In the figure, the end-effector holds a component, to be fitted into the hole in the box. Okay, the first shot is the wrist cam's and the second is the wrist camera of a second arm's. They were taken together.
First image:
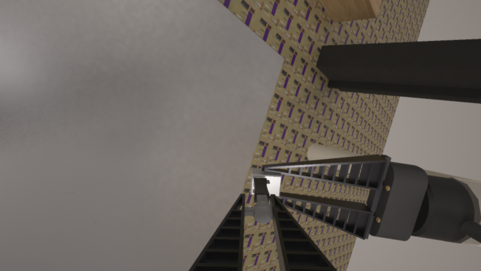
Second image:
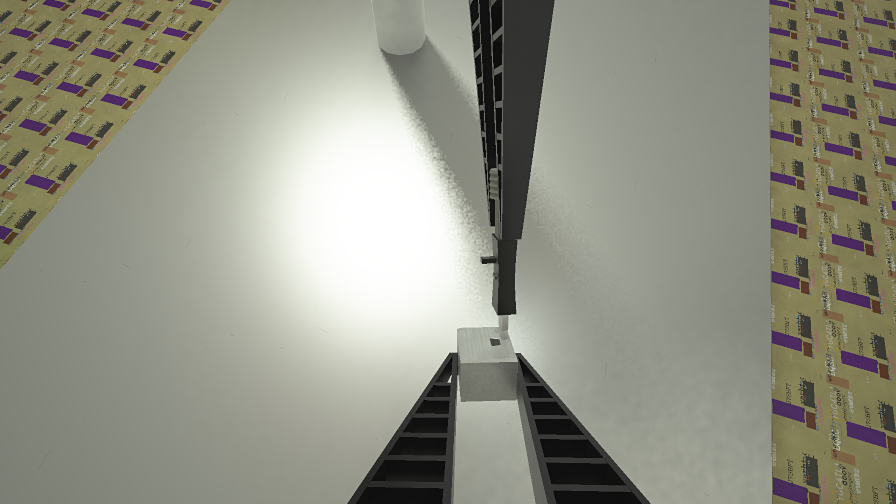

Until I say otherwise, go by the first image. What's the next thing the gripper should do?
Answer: Twist the component 4° clockwise, as seen from its rear end. Move the component 5.9 mm right and 6.0 mm farther from the camera. Then push it straight in.

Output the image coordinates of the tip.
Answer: [259, 178]

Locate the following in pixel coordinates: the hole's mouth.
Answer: [266, 181]

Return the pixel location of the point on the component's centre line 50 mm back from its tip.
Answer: [262, 204]

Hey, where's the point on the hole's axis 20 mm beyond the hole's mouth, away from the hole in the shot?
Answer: [268, 190]

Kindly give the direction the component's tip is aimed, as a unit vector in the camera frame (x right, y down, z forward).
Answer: [0.04, -0.23, 0.97]

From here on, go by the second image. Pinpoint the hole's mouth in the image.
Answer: [495, 341]

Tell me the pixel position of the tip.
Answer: [503, 328]

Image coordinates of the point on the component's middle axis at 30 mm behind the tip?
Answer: [504, 261]

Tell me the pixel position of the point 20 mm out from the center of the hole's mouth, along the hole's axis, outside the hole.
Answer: [496, 296]

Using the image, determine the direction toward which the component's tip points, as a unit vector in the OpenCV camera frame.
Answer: [0.03, 0.96, 0.28]

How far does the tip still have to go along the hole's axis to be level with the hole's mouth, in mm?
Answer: 2.4 mm

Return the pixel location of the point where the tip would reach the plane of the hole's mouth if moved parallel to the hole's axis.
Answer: [503, 333]

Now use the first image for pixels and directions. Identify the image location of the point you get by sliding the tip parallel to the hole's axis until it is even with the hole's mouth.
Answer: [259, 177]
